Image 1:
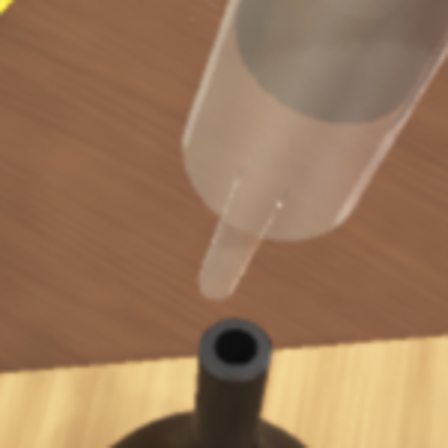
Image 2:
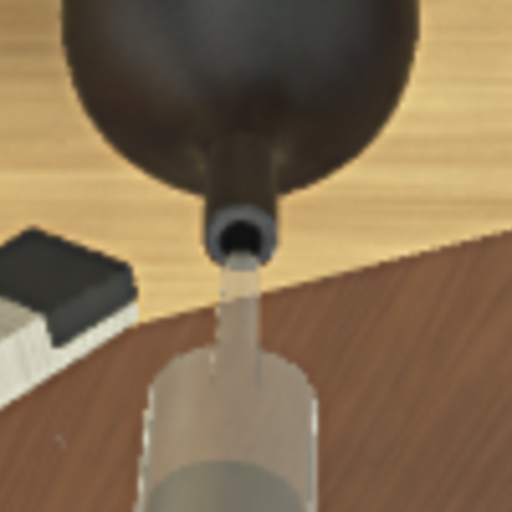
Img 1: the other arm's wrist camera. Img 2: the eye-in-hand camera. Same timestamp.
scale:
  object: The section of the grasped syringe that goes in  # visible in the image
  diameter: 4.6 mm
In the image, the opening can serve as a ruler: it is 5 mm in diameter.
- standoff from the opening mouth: 10.5 mm
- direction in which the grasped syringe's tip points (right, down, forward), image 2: [0.06, -0.73, 0.68]
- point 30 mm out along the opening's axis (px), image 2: [241, 396]
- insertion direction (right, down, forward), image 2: [0.01, -0.58, 0.82]
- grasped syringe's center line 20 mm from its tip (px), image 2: [232, 407]
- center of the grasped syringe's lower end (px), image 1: [215, 283]
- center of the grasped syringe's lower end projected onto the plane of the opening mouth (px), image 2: [241, 216]
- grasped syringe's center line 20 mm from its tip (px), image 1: [274, 159]
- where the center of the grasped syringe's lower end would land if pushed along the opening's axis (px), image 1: [210, 342]
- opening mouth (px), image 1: [235, 347]
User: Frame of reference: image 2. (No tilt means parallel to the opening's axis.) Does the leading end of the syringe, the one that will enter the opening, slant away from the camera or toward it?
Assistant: toward
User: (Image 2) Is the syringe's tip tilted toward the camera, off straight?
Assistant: Yes.
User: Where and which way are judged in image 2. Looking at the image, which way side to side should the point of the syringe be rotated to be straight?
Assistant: Left
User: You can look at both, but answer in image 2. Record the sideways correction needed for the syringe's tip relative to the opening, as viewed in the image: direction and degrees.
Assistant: Left, 3°
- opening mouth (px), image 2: [241, 240]
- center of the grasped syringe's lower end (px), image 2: [242, 266]
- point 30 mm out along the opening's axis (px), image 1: [261, 149]
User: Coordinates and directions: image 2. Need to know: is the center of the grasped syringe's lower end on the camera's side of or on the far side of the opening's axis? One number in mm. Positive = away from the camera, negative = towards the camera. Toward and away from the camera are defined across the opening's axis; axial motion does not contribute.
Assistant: -2.9
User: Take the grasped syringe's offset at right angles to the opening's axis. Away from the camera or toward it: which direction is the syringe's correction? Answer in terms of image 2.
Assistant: Away from the camera.
